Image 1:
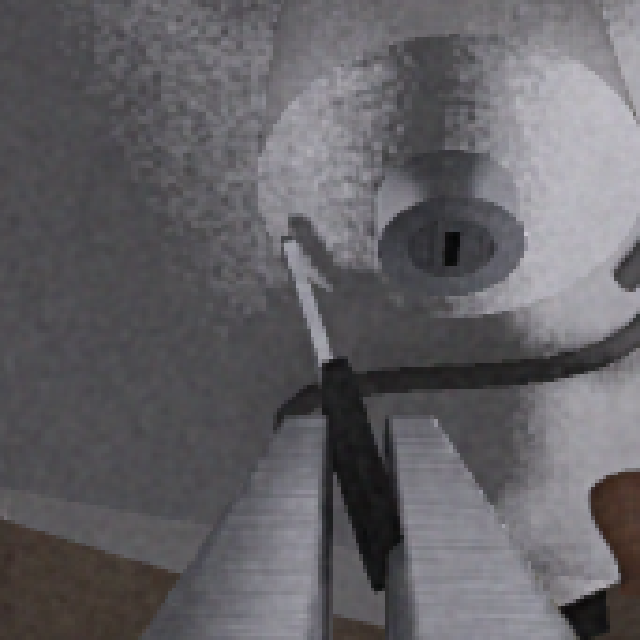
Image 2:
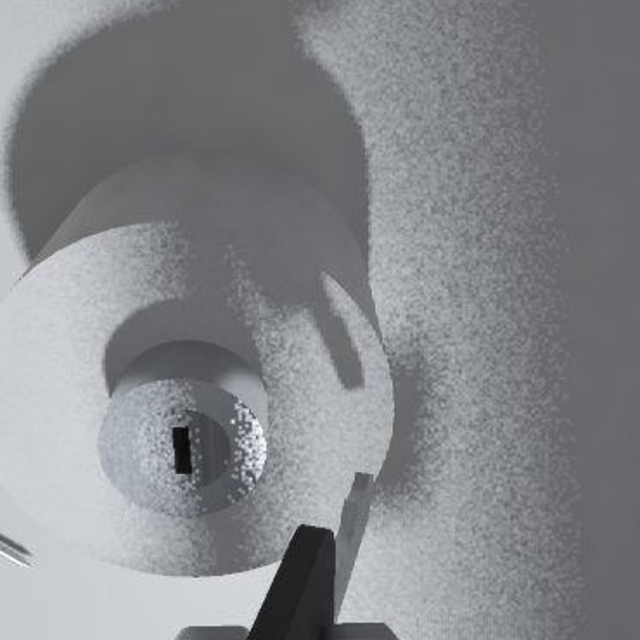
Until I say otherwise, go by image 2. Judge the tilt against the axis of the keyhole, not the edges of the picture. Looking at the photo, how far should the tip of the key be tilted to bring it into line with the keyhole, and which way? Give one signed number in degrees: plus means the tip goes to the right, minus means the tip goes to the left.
-17°
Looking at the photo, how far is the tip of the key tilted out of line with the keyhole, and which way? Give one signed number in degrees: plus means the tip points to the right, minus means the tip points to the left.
17°
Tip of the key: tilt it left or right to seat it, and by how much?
Left by 17°
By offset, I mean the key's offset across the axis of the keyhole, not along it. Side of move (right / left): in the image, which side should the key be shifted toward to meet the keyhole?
Left
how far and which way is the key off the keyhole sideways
25 mm right
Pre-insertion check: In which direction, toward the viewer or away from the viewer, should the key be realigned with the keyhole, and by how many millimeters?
Toward the viewer, 3 mm
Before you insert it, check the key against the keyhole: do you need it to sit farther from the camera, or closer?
Closer
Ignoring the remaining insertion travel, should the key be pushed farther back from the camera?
No.
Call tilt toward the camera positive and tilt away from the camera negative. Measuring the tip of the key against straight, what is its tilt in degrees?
-7°
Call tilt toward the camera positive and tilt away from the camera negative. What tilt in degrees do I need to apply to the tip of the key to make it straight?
+7°
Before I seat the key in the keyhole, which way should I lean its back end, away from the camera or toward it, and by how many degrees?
Away from the camera, by 7 degrees.
